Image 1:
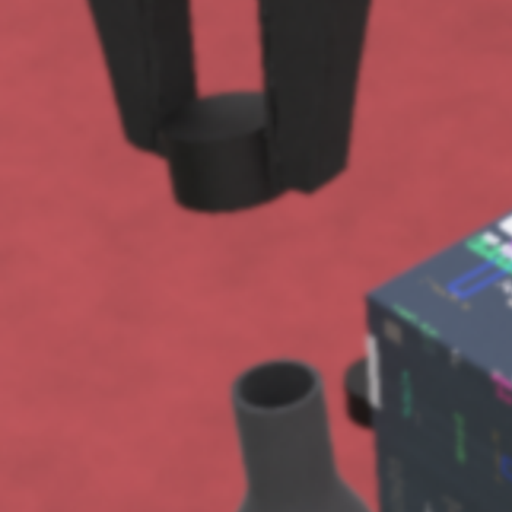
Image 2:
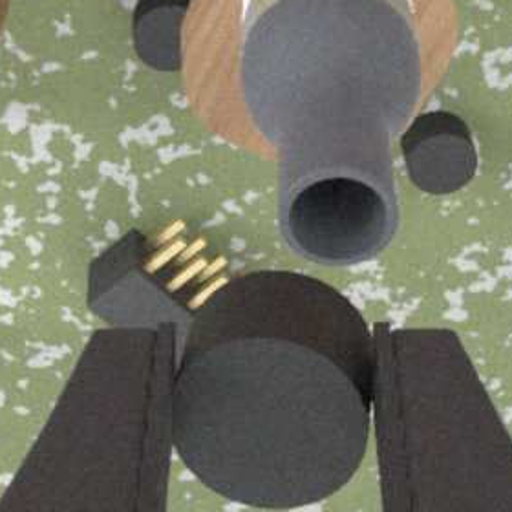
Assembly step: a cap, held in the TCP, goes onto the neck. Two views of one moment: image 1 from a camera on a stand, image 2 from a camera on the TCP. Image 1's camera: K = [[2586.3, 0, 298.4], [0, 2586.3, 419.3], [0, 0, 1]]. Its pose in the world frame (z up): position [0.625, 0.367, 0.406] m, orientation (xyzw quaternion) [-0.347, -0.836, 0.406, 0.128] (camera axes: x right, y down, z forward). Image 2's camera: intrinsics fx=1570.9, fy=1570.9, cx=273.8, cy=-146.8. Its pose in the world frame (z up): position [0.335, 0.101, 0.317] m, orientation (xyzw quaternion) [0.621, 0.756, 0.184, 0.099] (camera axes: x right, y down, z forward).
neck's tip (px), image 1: (276, 384)
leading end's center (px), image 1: (235, 187)
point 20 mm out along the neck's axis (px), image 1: (256, 270)
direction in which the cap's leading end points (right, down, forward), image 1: [0.16, 0.87, 0.47]
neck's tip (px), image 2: (338, 219)
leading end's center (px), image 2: (281, 350)
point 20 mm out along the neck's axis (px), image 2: (344, 338)
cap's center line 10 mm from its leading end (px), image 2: (268, 417)
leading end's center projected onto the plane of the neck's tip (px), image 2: (281, 175)
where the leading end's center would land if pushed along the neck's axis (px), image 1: (263, 352)

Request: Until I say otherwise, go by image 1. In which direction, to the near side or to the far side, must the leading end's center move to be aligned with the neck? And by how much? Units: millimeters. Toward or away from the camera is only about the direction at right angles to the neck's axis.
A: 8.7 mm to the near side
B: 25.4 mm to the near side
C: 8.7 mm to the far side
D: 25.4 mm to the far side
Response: A

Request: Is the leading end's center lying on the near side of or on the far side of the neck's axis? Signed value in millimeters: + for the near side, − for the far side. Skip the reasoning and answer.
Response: -8.7

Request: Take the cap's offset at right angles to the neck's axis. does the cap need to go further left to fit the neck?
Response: no

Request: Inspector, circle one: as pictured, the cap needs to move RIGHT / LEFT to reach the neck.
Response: Right

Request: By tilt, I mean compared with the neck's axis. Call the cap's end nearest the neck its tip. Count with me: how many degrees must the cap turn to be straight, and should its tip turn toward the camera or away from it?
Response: 8 degrees, away from the camera.

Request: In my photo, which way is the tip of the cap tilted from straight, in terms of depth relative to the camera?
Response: Toward the camera

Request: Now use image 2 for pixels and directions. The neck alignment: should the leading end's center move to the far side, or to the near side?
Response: far side

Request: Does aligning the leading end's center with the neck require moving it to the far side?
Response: yes
